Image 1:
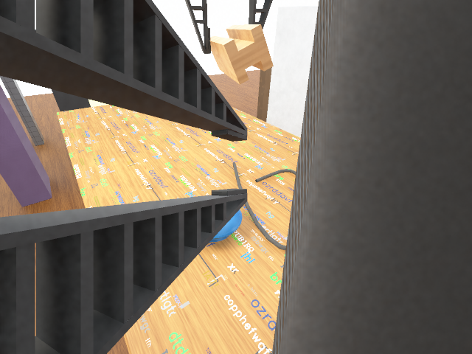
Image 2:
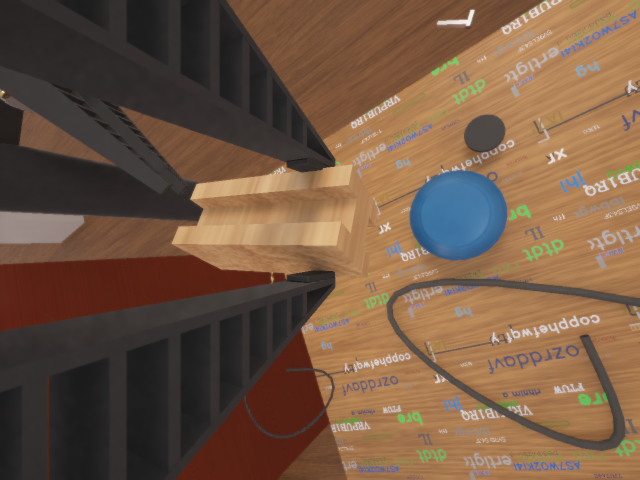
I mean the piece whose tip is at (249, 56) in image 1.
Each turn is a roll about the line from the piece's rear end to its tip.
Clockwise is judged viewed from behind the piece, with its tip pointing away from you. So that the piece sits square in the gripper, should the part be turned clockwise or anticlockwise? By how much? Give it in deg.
anticlockwise, 25°

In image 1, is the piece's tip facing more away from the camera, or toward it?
toward

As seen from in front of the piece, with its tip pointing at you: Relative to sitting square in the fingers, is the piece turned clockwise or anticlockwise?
anticlockwise

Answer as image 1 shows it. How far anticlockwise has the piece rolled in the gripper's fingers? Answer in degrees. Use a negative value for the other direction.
+25

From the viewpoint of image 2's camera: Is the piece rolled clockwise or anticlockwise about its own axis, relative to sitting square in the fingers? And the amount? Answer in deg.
clockwise, 25°
